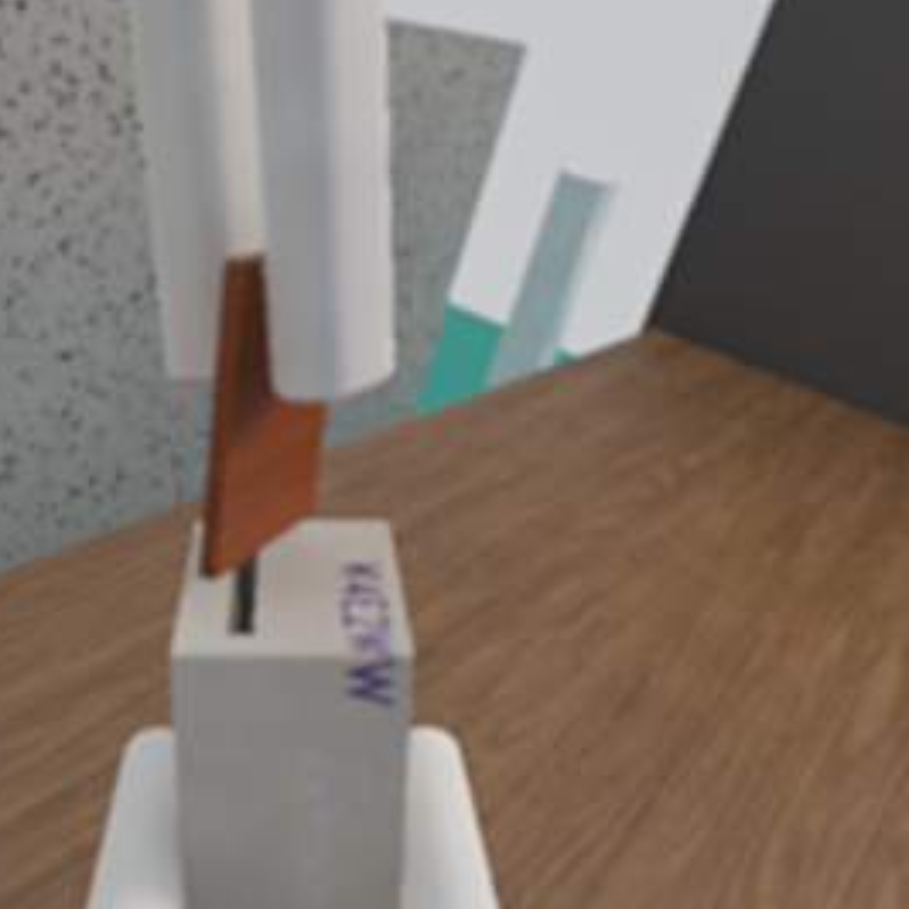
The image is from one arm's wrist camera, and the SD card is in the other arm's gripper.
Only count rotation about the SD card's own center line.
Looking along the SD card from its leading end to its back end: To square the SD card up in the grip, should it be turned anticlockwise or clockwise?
Anticlockwise

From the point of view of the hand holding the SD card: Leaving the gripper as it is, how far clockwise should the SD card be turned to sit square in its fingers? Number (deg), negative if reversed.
12
